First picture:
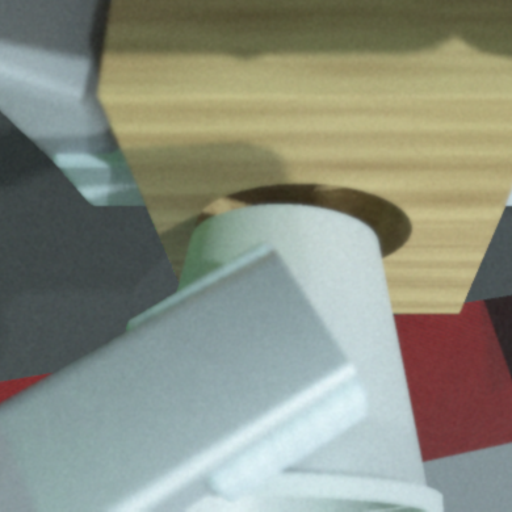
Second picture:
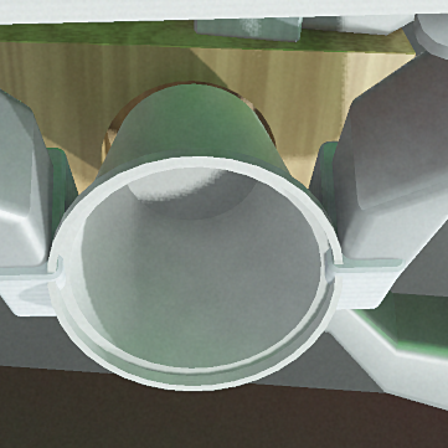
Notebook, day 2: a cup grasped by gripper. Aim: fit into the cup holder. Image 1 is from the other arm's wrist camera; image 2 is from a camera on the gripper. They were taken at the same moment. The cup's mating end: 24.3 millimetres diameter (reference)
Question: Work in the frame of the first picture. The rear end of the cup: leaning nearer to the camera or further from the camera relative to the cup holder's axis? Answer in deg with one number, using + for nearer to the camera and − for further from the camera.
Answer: 0

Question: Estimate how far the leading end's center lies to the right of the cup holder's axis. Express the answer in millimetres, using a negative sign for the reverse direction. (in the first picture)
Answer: -2

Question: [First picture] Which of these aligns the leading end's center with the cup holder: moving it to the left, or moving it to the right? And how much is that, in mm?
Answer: Right, 2 mm
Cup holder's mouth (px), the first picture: [304, 232]
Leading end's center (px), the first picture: [284, 245]
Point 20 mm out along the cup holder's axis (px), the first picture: [302, 383]
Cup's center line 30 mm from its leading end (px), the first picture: [278, 487]
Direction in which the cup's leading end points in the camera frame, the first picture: [0.00, -0.89, 0.46]
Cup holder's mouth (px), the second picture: [189, 164]
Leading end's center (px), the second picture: [191, 157]
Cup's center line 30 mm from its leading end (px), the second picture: [195, 272]
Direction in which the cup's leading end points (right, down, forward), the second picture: [-0.01, -0.64, 0.77]
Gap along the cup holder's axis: 2 mm
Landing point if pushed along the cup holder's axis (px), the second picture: [191, 150]
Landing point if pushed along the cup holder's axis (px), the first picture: [285, 231]

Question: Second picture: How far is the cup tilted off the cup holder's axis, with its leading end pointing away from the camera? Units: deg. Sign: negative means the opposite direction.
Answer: 0

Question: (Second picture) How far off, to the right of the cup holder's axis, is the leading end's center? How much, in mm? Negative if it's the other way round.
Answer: 0
